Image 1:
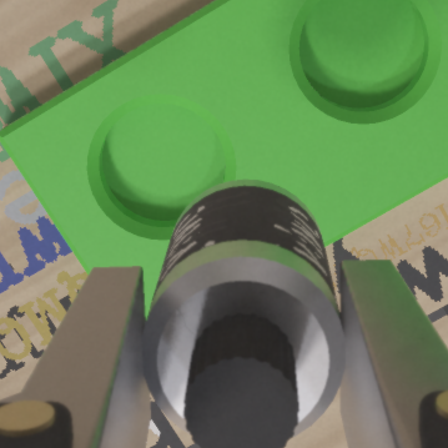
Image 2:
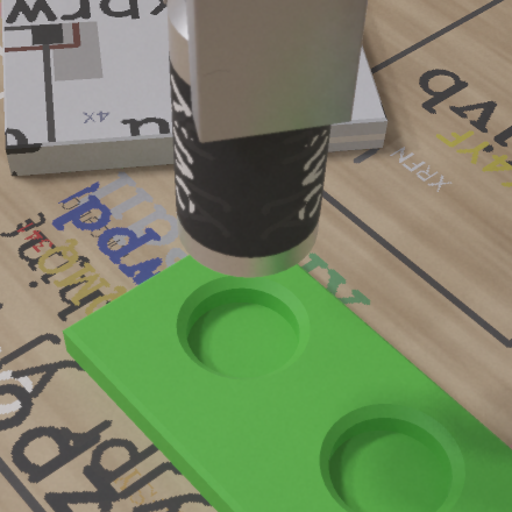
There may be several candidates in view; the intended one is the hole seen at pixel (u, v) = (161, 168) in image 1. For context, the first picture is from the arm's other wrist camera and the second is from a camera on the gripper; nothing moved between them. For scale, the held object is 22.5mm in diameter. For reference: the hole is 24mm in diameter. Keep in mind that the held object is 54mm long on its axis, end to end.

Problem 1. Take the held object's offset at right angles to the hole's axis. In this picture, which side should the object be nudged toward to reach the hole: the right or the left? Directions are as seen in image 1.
It should be nudged toward the left.
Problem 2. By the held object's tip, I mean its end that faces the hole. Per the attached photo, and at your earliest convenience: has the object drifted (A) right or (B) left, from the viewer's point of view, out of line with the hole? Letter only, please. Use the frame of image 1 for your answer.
A
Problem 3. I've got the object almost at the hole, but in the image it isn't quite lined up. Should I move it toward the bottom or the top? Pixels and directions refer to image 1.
top
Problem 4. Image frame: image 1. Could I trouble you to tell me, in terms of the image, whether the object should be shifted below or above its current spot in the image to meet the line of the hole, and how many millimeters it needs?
Above, 3.4 mm
